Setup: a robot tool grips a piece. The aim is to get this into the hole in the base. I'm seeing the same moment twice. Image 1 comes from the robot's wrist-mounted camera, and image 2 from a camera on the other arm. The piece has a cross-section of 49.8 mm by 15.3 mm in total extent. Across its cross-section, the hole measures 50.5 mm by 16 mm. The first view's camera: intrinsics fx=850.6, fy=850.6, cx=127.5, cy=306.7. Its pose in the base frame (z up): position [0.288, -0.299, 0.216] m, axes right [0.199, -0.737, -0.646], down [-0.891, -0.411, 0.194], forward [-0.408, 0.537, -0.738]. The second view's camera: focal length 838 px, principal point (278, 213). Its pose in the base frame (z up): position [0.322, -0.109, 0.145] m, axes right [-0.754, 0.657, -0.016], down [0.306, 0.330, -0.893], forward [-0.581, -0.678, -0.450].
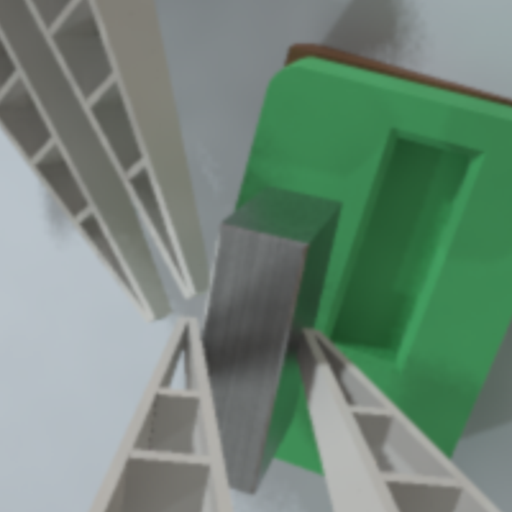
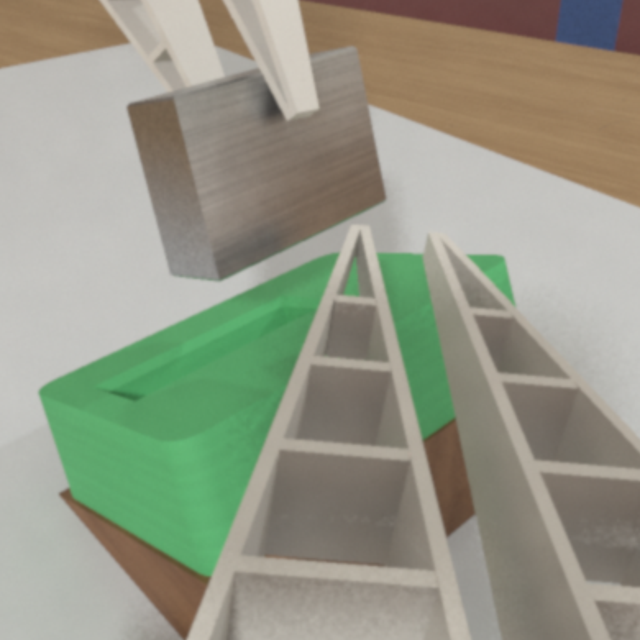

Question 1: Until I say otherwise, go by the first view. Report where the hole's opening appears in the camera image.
(395, 257)

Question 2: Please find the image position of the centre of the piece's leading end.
(281, 306)

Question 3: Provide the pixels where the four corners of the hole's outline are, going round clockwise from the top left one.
(397, 138), (473, 158), (394, 366), (327, 344)

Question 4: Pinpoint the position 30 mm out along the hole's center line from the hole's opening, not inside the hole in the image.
(388, 301)

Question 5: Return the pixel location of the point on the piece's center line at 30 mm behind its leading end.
(244, 357)

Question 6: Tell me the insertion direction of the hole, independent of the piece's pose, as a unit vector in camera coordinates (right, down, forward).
[0.33, -0.33, 0.89]

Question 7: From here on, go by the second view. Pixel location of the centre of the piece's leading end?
(285, 237)

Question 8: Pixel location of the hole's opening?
(217, 341)

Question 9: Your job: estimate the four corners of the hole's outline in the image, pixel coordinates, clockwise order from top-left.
(103, 384), (281, 298), (322, 302), (138, 395)

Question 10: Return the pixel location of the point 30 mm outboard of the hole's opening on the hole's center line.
(180, 214)

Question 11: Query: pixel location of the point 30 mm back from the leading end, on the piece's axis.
(253, 96)

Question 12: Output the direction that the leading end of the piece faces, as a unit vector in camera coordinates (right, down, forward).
[0.22, 0.95, 0.22]

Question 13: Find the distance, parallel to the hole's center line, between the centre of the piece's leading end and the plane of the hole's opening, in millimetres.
21 mm

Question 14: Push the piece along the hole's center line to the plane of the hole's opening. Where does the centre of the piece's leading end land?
(310, 329)

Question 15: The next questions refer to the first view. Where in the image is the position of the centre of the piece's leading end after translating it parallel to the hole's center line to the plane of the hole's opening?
(296, 276)

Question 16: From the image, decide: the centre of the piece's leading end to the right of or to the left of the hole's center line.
Left

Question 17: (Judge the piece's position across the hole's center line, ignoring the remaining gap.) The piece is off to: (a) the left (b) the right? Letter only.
a

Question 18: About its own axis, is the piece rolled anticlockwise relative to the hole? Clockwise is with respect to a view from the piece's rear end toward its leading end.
Yes

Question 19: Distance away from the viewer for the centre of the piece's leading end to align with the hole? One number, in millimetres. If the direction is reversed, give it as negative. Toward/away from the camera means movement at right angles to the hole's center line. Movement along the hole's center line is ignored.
-12

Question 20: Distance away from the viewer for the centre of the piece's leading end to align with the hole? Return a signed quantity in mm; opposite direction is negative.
-12

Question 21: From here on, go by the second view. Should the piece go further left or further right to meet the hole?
left

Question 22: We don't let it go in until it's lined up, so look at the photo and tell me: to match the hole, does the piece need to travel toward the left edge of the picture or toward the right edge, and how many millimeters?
Toward the left edge, 20 mm
